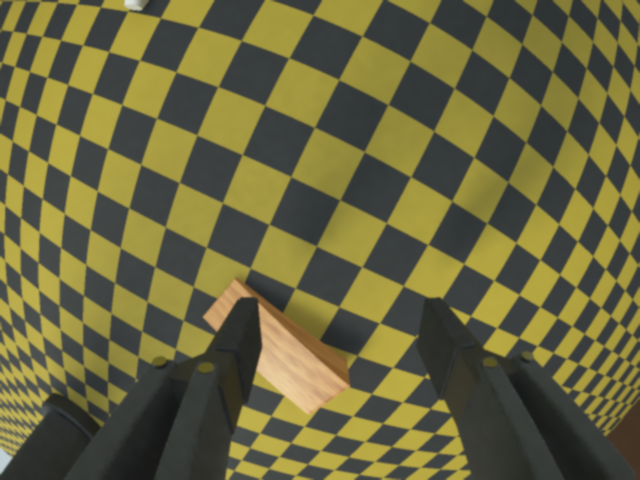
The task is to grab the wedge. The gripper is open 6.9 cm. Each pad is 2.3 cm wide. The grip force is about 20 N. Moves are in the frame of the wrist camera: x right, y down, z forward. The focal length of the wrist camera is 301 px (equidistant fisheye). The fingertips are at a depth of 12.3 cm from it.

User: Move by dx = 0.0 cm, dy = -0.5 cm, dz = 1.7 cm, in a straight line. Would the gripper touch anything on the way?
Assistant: No

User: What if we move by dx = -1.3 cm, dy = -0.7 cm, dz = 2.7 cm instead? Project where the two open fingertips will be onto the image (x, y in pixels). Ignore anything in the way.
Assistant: [245, 295] and [379, 297]

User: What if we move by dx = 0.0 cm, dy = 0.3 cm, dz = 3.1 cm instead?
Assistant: [272, 312] and [401, 313]

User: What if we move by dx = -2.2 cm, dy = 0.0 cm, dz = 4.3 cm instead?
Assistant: [237, 302] and [358, 304]

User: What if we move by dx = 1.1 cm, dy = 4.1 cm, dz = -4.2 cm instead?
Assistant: [276, 467] and [468, 453]

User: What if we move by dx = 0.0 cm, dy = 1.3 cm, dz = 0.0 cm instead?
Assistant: [261, 351] and [418, 350]

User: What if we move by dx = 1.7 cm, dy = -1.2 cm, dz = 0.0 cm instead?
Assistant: [299, 298] and [455, 296]

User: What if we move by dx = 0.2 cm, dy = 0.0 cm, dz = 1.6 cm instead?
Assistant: [271, 314] and [413, 314]

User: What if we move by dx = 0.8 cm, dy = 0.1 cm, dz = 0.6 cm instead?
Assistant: [280, 322] and [431, 320]
